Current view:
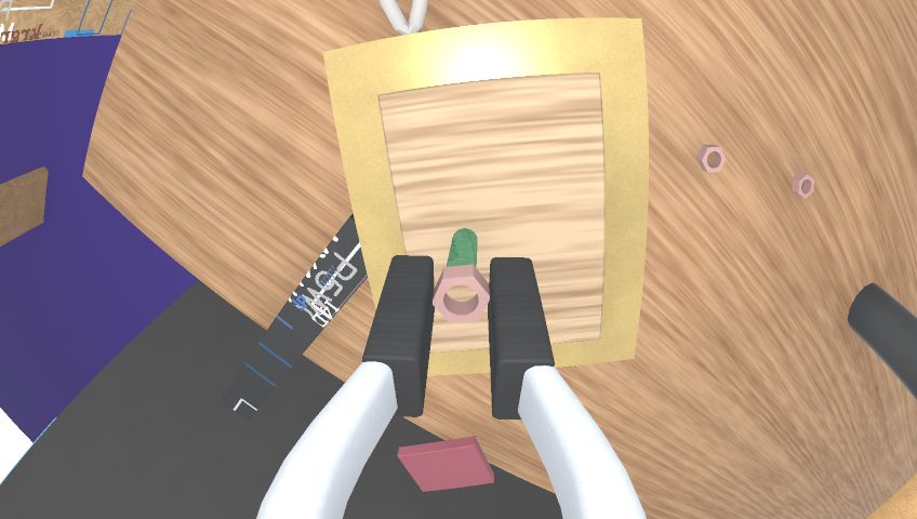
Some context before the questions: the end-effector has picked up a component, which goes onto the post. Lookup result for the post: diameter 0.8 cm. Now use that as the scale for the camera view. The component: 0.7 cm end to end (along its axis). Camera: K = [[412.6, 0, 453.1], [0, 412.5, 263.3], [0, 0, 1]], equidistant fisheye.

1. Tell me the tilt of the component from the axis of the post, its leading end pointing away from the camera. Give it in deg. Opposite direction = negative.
0

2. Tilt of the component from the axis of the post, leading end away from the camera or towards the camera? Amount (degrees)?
0°

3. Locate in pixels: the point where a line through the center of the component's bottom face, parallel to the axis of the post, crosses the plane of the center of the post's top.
[461, 285]

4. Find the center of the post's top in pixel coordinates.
[460, 272]

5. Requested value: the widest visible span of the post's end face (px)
30 px

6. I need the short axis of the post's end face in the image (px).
26 px

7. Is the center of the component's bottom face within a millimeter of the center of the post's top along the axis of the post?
yes

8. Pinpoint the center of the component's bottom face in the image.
[461, 287]

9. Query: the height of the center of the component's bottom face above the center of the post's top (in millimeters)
0.8 mm

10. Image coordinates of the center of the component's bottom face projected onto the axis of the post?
[460, 273]

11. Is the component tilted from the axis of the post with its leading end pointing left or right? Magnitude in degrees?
left, 2°

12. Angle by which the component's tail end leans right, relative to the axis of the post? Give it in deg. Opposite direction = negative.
2

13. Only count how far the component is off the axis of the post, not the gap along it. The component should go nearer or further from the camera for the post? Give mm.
Nearer, 3.9 mm.

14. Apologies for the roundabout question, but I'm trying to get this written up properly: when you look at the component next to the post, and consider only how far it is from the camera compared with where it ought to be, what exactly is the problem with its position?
It's too far from the camera

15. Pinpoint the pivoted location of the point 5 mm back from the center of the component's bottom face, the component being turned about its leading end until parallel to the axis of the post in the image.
[460, 296]
